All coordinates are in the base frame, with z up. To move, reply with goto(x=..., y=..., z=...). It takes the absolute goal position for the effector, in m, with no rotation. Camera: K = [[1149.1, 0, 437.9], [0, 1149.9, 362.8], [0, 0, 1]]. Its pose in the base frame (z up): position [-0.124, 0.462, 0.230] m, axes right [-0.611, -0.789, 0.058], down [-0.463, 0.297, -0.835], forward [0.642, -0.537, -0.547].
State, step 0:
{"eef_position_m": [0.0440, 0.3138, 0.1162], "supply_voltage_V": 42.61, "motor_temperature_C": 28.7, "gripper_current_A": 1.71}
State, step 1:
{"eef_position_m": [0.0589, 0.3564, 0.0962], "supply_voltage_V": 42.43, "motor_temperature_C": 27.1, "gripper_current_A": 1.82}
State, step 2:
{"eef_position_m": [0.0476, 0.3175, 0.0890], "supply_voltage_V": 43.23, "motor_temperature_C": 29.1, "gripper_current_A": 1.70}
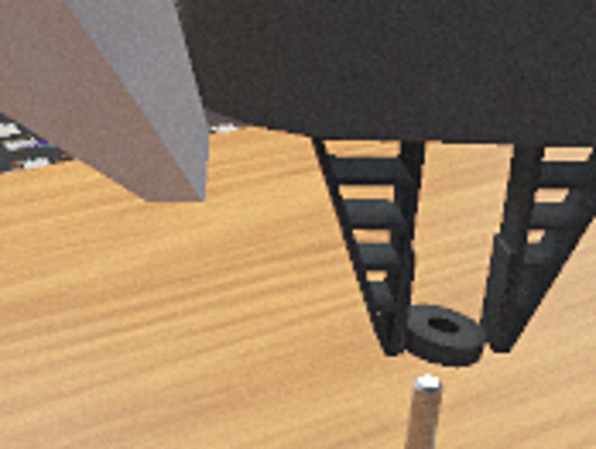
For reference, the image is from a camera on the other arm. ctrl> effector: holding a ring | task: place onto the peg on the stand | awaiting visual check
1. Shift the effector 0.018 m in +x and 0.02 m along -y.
goto(x=0.0656, y=0.2975, z=0.0890)
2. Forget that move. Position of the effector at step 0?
[0.0440, 0.3138, 0.1162]
